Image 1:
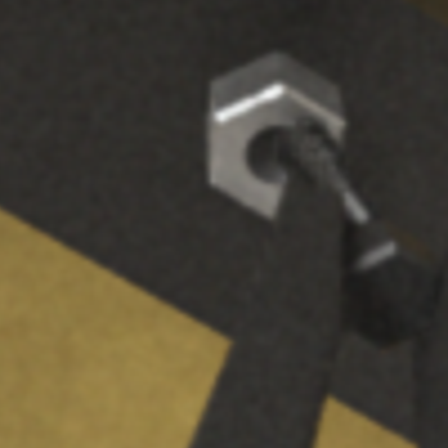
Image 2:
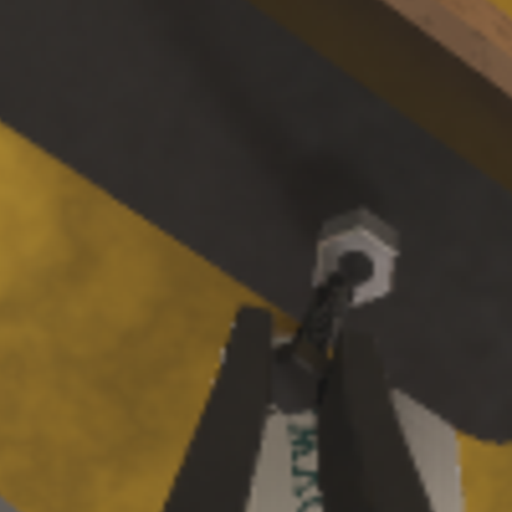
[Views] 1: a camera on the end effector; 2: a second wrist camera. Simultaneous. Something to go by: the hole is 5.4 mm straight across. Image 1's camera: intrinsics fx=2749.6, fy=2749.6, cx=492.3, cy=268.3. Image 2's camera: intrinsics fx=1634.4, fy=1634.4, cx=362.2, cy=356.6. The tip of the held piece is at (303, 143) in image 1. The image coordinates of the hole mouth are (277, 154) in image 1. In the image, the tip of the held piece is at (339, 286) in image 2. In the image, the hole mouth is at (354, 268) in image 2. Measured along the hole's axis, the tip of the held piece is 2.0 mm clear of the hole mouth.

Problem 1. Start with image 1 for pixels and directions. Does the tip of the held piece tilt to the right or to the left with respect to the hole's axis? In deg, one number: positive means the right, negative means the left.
-9

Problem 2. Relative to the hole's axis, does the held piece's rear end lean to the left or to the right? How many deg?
9° right

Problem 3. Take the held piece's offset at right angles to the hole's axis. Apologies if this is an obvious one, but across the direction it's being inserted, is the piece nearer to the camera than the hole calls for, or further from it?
nearer

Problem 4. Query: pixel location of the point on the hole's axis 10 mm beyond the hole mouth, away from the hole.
(284, 208)

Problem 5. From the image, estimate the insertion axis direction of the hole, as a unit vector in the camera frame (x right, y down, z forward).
[-0.12, -0.45, 0.88]

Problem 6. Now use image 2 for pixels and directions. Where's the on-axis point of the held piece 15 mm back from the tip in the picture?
(314, 335)

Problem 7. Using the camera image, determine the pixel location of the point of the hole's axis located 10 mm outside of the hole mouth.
(351, 300)

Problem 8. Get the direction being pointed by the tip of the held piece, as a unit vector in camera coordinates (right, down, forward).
[0.19, -0.46, 0.86]

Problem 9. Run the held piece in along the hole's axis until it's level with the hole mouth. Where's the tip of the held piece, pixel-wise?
(339, 280)

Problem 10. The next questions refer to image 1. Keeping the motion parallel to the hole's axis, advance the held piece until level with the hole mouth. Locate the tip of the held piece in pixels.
(302, 133)

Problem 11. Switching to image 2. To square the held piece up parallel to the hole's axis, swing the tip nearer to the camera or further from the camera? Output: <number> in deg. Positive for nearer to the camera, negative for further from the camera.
-1
